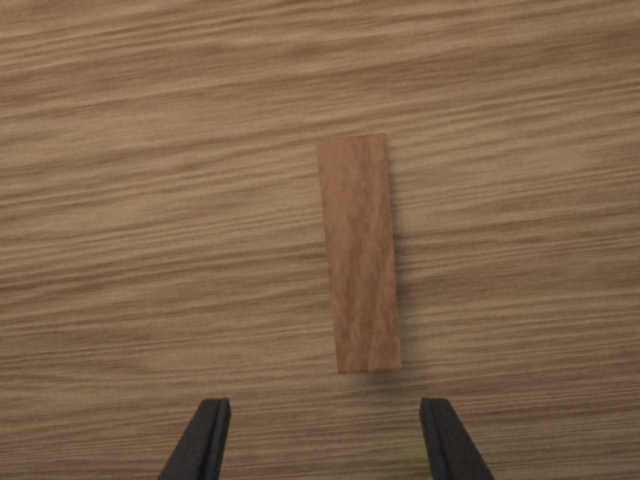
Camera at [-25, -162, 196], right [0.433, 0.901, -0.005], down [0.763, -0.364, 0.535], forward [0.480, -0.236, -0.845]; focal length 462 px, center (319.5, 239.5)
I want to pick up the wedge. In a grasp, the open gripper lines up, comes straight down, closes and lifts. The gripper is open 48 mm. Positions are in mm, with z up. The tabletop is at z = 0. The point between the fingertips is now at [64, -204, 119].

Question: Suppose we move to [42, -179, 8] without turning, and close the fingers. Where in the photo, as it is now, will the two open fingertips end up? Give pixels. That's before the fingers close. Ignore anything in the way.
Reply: [297, 138] and [411, 137]

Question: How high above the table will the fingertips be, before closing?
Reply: 8 mm

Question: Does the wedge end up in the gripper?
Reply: No
